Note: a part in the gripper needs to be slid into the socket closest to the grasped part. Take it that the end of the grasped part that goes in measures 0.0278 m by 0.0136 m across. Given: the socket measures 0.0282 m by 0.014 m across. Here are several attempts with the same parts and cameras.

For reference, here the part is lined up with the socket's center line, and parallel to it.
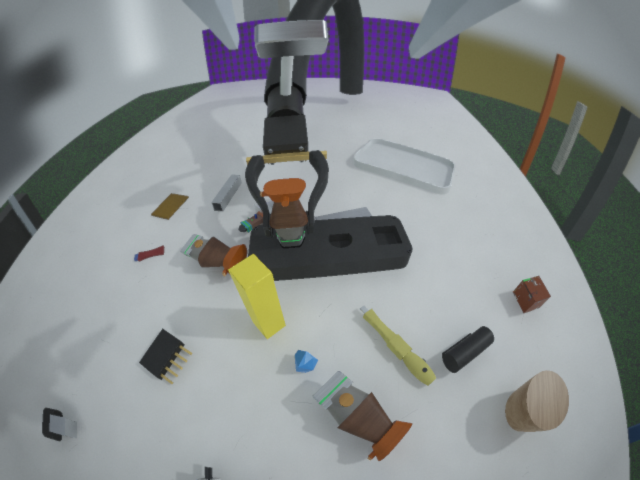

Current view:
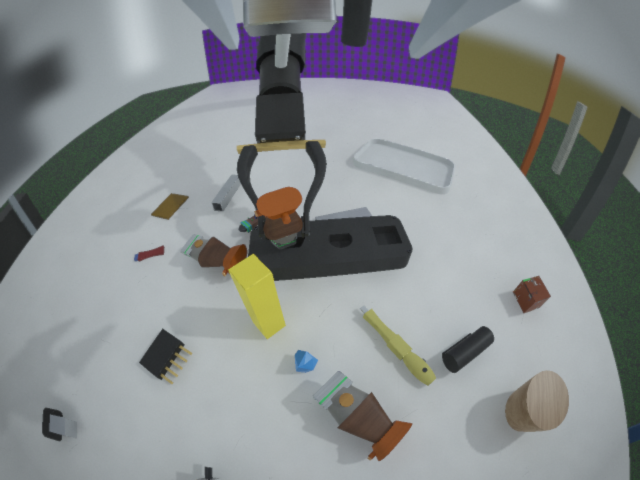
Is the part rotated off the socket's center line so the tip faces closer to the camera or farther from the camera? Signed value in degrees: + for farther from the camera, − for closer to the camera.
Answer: +16
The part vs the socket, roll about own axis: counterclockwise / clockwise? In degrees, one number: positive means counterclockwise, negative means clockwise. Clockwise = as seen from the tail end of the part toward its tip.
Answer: +18
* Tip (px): (285, 241)
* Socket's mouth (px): (291, 242)

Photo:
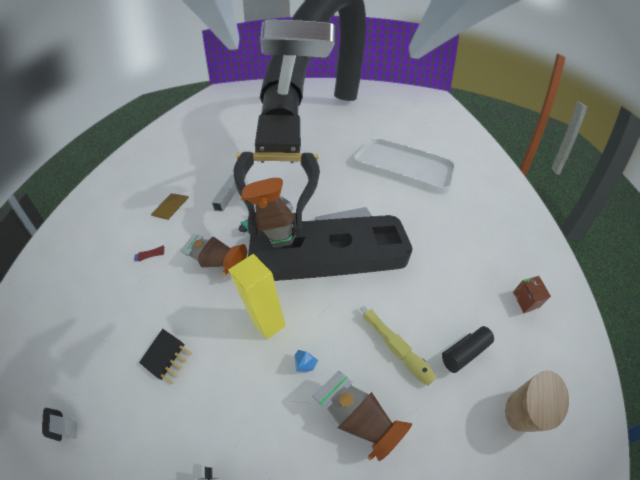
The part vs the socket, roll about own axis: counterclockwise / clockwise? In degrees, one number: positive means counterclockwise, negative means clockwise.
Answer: 0
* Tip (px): (283, 241)
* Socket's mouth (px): (291, 242)

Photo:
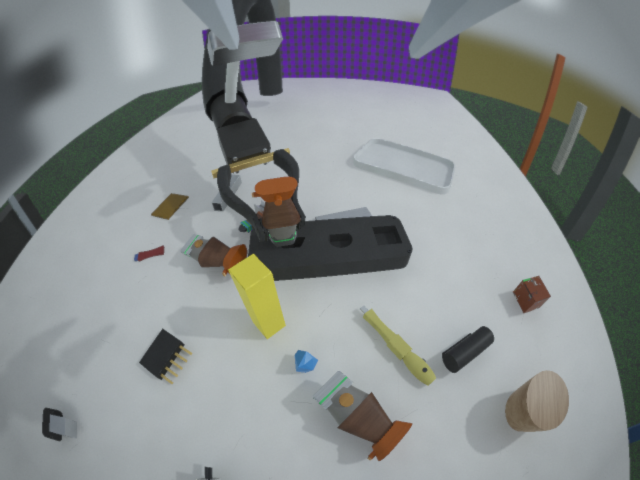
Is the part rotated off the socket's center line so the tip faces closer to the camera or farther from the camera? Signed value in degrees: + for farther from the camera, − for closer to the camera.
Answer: 0
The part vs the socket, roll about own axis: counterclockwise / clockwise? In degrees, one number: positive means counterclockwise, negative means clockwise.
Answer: +6
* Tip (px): (284, 241)
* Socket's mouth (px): (291, 242)

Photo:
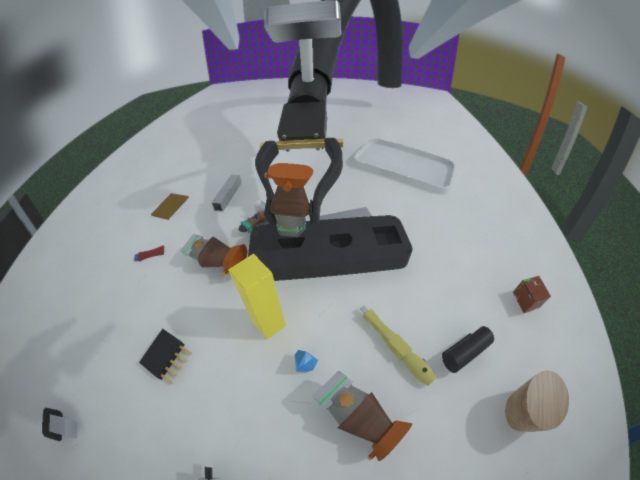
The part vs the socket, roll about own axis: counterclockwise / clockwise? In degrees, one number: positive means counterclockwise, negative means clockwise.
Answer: -10
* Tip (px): (290, 231)
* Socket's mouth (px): (291, 242)

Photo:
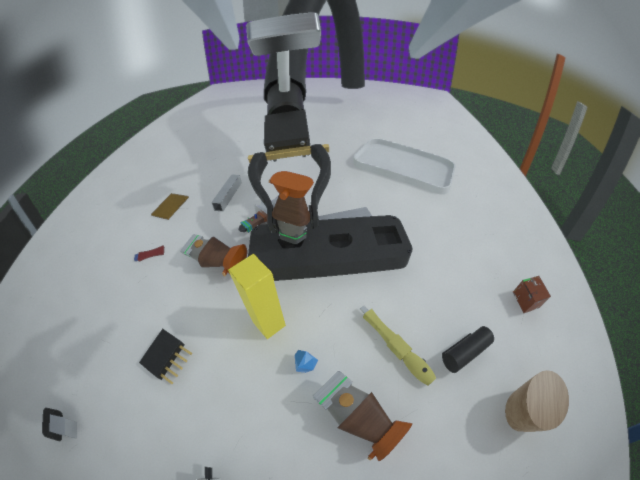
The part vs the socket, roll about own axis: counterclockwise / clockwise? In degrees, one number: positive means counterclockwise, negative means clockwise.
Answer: -26
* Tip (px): (290, 237)
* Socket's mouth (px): (291, 242)
